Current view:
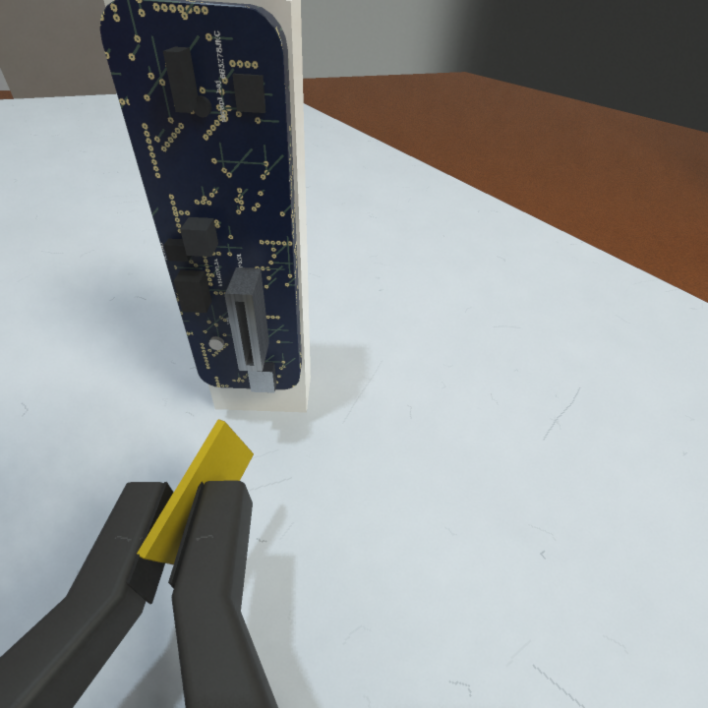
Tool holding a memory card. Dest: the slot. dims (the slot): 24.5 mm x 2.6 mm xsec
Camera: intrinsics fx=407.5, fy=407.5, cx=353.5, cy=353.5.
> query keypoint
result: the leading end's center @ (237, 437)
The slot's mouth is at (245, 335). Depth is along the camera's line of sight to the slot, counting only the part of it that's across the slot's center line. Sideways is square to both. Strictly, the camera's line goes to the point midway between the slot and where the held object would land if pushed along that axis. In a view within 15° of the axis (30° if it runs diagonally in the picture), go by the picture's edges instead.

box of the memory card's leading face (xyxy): [218, 418, 254, 453]
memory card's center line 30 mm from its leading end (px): (172, 553)
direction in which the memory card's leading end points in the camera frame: [0.37, -0.80, 0.47]
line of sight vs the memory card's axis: 79°
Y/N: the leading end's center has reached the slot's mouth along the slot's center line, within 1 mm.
no
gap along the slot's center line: 0.0275 m
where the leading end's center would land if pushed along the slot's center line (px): (256, 366)
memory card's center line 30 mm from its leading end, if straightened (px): (207, 554)
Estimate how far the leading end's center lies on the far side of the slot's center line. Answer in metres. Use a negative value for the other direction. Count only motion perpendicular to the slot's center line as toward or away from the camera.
0.0112
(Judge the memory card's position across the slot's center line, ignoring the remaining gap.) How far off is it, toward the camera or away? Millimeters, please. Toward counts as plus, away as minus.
-11.2 mm
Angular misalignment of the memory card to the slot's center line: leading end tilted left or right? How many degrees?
right, 14°
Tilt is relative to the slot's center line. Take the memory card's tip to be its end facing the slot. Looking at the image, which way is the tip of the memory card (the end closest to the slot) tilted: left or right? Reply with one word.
right
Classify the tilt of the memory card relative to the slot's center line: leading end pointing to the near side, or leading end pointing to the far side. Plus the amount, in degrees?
near side, 24°
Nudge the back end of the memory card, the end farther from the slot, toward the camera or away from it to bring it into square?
Toward the camera
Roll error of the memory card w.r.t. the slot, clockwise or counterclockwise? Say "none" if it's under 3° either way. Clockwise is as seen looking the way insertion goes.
counterclockwise
